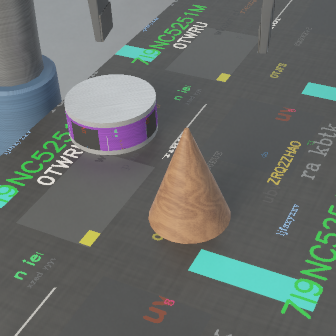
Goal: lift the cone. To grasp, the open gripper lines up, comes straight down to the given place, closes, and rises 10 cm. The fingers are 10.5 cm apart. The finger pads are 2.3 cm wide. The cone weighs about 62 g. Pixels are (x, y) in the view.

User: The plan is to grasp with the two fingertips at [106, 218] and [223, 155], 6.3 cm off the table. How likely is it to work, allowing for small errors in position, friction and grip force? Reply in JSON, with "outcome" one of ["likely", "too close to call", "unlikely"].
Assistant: {"outcome": "unlikely"}
